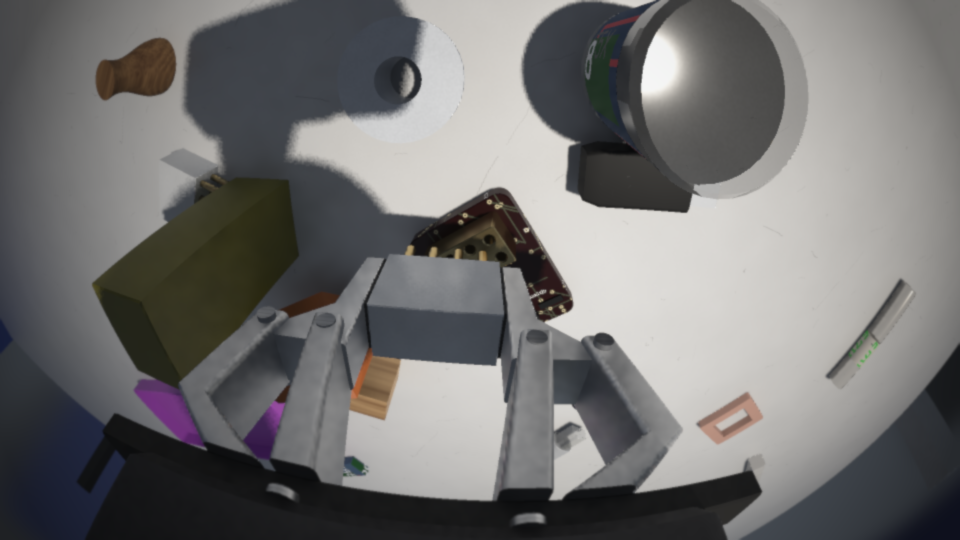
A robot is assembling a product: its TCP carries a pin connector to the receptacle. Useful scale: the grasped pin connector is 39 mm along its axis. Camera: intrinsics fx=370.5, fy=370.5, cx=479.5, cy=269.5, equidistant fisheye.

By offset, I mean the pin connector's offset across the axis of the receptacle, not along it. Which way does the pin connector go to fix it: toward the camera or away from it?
Away from the camera, 2.9 mm.
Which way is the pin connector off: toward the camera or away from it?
Toward the camera, 2.9 mm.
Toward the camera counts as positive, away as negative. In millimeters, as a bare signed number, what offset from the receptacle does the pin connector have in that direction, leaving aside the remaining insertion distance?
2.9
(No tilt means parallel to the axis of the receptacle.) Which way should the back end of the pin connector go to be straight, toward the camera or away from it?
Away from the camera, by 5°.
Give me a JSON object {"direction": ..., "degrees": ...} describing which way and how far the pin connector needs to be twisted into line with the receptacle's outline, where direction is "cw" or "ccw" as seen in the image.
{"direction": "ccw", "degrees": 37}
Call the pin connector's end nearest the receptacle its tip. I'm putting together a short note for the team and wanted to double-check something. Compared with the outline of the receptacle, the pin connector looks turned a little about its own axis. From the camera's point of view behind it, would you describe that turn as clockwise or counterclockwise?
Clockwise
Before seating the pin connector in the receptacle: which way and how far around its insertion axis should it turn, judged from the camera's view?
counterclockwise 37°
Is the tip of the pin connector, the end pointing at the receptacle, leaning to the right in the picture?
No
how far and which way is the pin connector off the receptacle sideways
7.0 mm left
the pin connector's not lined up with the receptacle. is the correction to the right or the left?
to the right
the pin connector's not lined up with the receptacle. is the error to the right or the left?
to the left
